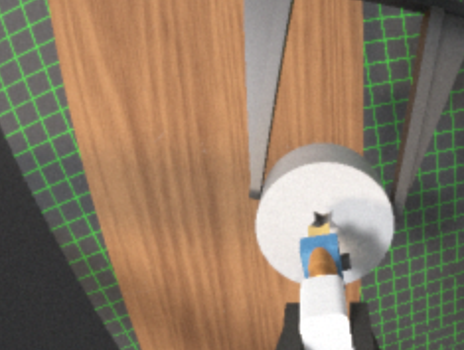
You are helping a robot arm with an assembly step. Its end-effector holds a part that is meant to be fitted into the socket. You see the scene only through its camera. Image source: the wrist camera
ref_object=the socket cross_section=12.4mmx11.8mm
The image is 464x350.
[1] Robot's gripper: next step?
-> Turn the part 7 degrees clockwise, as seen from its rear end. Move the part 2 mm right and 6 mm away from the camera. Then guide it straight in.
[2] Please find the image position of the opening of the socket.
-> (323, 223)
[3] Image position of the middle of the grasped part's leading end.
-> (320, 235)
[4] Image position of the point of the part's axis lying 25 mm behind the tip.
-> (322, 270)
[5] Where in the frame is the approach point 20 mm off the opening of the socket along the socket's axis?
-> (325, 245)
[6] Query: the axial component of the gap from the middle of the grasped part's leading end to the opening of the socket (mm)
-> 24
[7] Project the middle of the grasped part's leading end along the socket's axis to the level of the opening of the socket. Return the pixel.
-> (318, 210)
